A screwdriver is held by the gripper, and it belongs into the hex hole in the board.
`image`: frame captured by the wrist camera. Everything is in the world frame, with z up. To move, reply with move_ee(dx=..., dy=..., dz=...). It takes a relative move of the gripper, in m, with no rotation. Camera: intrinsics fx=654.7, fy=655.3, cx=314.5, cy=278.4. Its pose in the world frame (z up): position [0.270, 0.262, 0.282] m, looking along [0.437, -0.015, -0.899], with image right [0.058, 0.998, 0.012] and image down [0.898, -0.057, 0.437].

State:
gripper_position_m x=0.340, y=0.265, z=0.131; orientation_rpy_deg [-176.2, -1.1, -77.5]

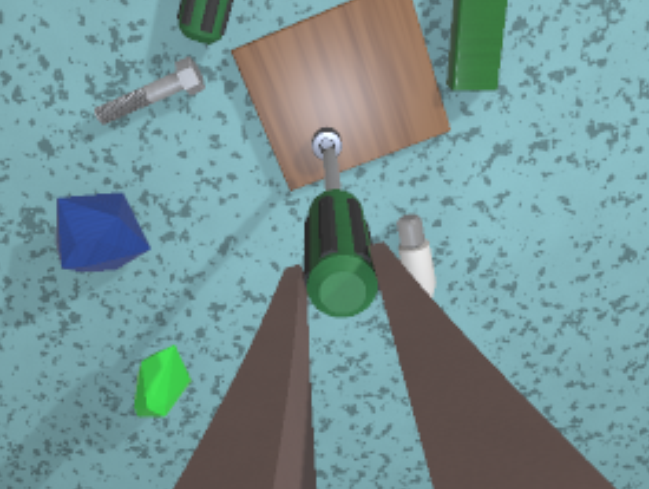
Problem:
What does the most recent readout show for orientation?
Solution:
[-176.2, -1.1, -77.5]
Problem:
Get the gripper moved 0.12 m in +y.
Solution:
move_ee(dx=0.000, dy=0.120, dz=0.000)
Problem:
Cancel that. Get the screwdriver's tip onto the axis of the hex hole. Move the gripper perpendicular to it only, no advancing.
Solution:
move_ee(dx=-0.001, dy=-0.001, dz=0.000)
